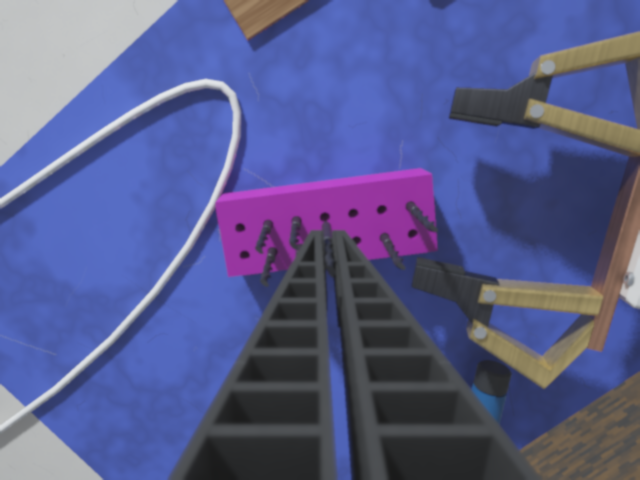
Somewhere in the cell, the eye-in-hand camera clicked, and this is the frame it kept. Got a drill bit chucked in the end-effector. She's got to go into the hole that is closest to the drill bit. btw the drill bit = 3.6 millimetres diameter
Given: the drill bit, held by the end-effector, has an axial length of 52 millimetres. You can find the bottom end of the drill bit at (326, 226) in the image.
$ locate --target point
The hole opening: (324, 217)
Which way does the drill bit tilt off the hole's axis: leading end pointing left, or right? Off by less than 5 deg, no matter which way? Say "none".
none
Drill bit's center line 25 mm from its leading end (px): (328, 244)
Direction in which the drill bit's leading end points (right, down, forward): [0.01, -0.26, 0.97]
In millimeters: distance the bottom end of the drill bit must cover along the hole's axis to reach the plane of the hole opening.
Can't tell exactly when looking along the axis: about 1 to 22 mm. A look from the side would settle it.
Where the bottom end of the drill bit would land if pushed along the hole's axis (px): (325, 217)
